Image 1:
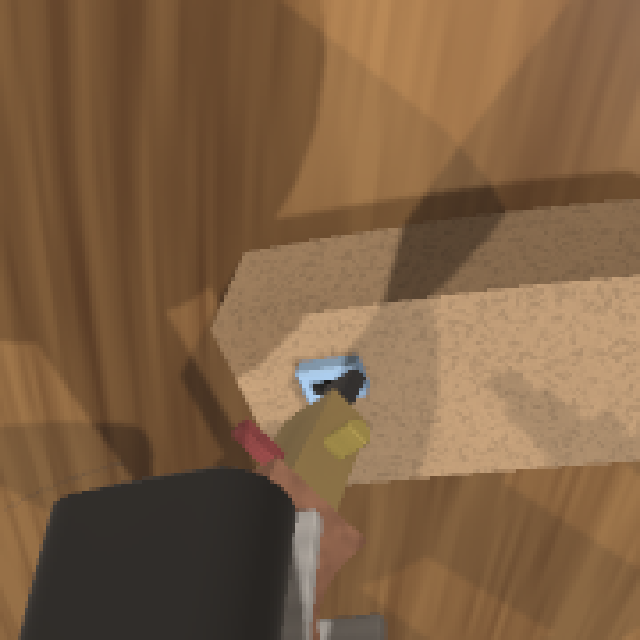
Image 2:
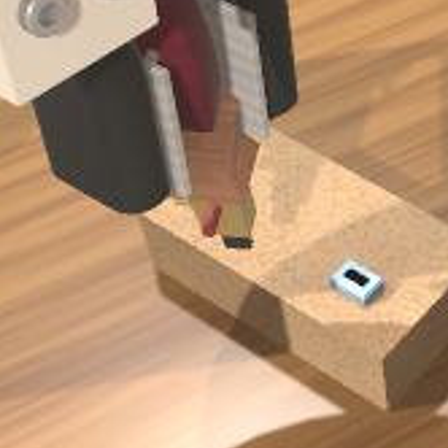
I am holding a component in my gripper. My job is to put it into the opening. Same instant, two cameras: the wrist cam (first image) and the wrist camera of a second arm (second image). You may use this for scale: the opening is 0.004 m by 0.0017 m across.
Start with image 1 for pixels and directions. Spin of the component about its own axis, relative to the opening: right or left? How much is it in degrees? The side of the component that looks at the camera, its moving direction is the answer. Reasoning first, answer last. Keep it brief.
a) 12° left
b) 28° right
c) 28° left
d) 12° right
Across its leading end, its midline runs from (340,375) to (352,387)
Matched to the opening, that would run from (344,374) to (348,388)
So it's rolled about 28° left
So: c

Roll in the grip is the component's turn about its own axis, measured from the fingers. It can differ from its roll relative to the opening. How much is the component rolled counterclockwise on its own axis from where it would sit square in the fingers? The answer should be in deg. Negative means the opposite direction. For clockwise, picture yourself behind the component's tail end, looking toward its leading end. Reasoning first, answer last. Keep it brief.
Across its leading end, its midline runs from (340,375) to (352,387)
Square in the fingers, that would run from (344,374) to (348,388)
So it's rolled about 29° counterclockwise
So: 29

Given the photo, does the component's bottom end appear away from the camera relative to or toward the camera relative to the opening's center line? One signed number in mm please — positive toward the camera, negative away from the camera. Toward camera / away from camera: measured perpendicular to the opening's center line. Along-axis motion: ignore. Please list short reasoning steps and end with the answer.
Image 1: leading end at (346,381), opening at (330,387)
Image 2: leading end at (239,244), opening at (356,277)
Let g be the gap along the axis, d the offset away from image 1's camera, and s the offset to the right in image 1
s ≈ 1.3 mm
In image 1 it looks -0.8 mm out along the axis: 0.7 g + 0.71 d - 0.01 s = -0.8
In image 2 it looks -15.5 mm across the axis (right is positive): 0.96 d - 0.28 s = -15.5
Solving: g = 14.9 mm, d = -15.8 mm
So: 15.8

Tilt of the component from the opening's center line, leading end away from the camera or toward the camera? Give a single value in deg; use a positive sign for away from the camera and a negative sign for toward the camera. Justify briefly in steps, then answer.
If it were straight, the component would be seen about 44° from end-on
It's seen about 40° from end-on
Its tail end leans 44 - 40 = 4° toward the camera, so its leading end points away from the camera
So: 4

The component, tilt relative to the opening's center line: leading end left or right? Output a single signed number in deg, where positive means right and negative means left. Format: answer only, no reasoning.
8
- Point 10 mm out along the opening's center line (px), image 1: (312,453)
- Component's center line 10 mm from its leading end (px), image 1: (311,453)
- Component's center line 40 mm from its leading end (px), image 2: (171,65)
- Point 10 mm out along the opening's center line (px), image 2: (351,235)
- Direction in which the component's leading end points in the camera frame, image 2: [-0.01, 0.52, 0.86]
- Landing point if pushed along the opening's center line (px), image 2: (254,307)
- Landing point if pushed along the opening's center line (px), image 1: (373,280)

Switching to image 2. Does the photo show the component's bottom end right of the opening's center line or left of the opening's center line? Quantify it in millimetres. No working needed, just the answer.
Left, 15.7 mm

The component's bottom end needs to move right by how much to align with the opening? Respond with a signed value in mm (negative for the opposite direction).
15.7

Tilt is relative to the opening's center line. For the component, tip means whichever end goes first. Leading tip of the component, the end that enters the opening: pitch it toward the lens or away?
Toward the lens

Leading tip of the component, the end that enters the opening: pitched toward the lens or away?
Away
